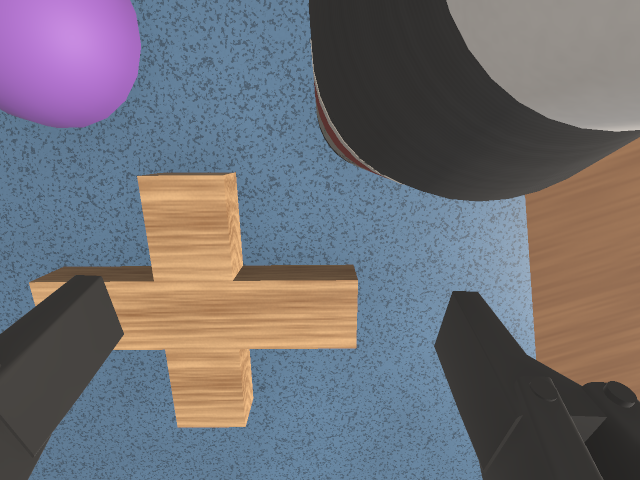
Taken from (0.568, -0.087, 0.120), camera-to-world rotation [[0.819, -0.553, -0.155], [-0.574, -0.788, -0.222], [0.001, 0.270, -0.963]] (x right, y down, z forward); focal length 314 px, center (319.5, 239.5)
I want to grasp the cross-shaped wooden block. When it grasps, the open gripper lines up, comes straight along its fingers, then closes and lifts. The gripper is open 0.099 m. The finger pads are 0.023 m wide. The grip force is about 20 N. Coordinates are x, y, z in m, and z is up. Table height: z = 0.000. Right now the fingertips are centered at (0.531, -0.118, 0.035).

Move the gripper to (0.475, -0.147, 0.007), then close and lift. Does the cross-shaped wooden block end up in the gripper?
Yes.

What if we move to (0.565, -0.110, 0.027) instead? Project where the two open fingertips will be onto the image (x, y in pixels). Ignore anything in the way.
(188, 214) and (516, 229)

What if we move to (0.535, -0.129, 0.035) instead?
(149, 327) and (471, 340)

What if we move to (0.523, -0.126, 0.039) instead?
(102, 347) and (435, 360)

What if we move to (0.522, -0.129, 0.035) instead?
(118, 347) and (434, 359)

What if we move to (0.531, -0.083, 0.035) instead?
(20, 211) and (380, 227)

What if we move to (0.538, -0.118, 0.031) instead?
(136, 290) and (457, 303)

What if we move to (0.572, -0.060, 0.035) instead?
(59, 35) and (473, 56)
